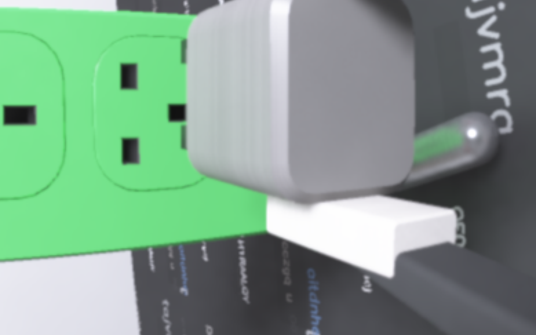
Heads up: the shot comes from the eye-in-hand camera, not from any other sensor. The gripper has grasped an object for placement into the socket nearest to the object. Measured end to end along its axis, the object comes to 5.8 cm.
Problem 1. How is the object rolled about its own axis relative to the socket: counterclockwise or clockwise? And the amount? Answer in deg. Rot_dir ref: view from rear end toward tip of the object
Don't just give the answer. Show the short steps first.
Across its tip, its midline runs from [219, 147] to [219, 42]
Matched to the socket, that would run from [220, 147] to [219, 42]
So it's rolled about 1° clockwise
=> clockwise, 1 deg
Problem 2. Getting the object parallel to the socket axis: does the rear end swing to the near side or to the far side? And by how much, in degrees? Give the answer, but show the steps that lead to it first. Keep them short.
If it were straight, the object would be seen about 27° from end-on
It's seen about 25° from end-on
Its rear end leans 27 - 25 = 2° to the near side, so its tip points to the far side
=> far side, 2 deg
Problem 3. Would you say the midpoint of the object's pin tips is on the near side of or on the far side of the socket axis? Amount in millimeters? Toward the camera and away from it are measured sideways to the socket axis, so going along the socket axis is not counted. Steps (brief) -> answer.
Tip at [219, 94], socket at [159, 113]
Gap along the axis ≈ 24.1 mm
Pushed straight in, it lands at [184, 97]
Its miss has a component of 25.3 px to the far side
Scale that way ≈ 3.04 px/mm
Offset = 25.3 / 3.04 = 8.3 mm
=> far side, 8.3 mm
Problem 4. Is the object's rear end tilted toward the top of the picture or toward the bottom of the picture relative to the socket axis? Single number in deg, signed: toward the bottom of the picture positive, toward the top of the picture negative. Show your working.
Tip at [219, 94]
50 mm back along its center line: [330, 91]
If it were straight, that would be at [337, 84]
The difference has a component of 6.2 px toward the bottom of the picture
At about 5.19 px/mm, that's 6.2 / 5.19 = 1.2 mm
Its rear end leans asin(1.2 / 50) = 1° that way, so its tip points toward the top of the picture
=> +1
